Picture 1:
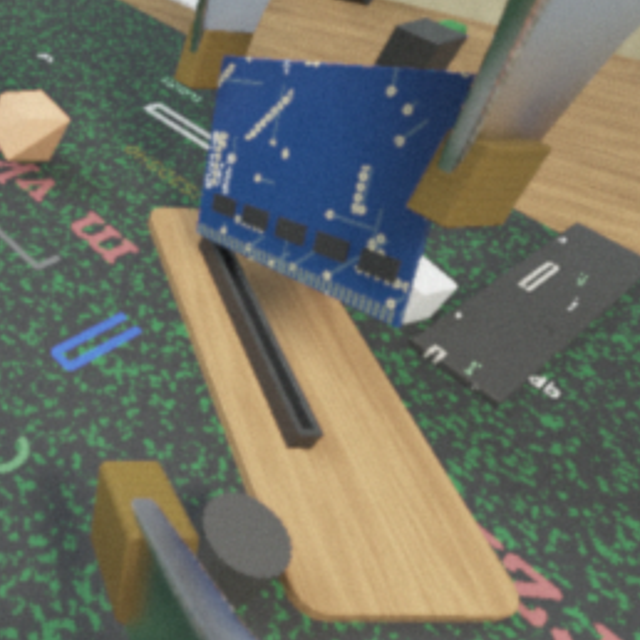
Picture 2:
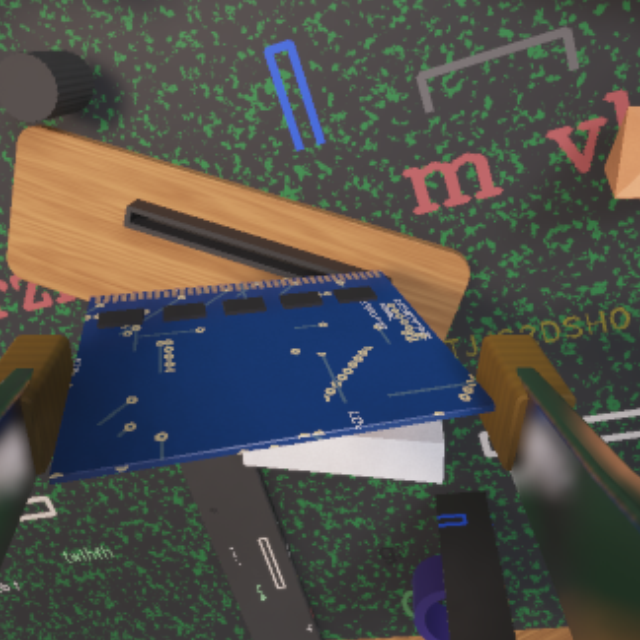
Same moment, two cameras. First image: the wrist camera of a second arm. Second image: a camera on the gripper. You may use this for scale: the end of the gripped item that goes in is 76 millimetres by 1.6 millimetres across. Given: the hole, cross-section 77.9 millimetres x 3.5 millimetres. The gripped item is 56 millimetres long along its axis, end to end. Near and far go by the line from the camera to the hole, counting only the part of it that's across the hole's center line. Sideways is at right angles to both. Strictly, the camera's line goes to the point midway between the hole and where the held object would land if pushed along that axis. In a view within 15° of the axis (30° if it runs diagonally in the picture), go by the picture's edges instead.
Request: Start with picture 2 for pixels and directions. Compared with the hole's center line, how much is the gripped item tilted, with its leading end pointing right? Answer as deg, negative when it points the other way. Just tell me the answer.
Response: -21

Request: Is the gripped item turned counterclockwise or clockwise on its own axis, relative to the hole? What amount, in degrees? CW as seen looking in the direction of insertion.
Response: Counterclockwise, 13°

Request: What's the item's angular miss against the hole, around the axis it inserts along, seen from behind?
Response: 13 degrees counterclockwise
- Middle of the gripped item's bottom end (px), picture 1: [279, 271]
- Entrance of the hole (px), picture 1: [255, 317]
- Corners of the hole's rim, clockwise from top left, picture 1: [210, 233], [220, 234], [315, 429], [302, 428]
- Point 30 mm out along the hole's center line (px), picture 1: [303, 242]
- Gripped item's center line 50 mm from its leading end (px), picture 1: [318, 87]
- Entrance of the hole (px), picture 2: [254, 256]
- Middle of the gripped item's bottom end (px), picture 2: [244, 285]
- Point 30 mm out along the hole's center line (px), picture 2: [224, 306]
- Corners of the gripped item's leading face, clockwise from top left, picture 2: [97, 295], [374, 270], [374, 275], [98, 301]
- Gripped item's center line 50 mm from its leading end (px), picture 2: [287, 416]
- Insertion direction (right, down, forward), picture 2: [0.16, -0.29, 0.94]
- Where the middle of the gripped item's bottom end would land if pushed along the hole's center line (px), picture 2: [259, 258]
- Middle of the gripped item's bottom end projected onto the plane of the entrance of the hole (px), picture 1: [253, 313]

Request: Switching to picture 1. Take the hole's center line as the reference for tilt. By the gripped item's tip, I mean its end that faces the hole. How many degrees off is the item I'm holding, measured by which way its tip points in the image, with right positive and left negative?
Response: 18°

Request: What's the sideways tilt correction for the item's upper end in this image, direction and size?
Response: Right, 18°
